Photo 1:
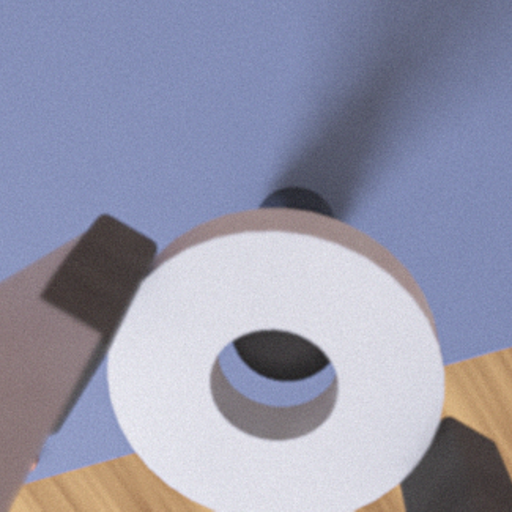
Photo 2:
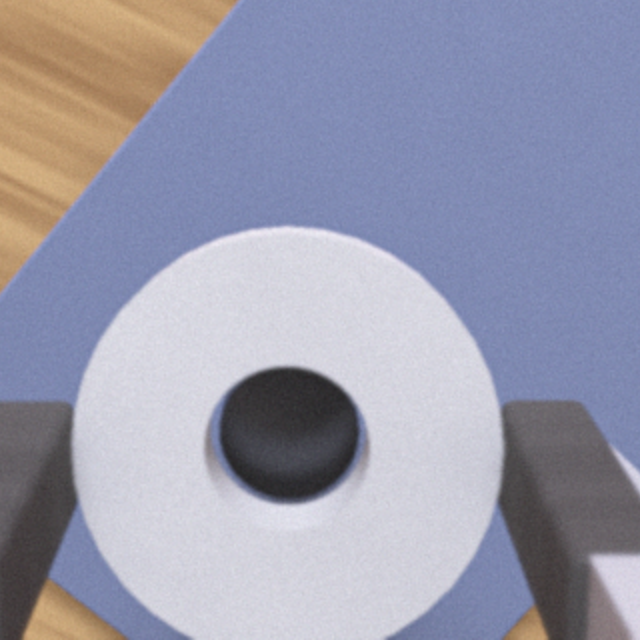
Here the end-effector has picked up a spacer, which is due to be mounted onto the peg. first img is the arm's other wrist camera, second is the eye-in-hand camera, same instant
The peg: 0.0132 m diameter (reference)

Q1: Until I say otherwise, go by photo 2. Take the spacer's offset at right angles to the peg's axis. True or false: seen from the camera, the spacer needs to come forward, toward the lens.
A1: False
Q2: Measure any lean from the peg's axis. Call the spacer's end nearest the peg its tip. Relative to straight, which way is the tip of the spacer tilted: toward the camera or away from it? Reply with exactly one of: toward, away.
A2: away
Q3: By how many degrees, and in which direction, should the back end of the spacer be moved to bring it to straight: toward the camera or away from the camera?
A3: 5.4°, away from the camera
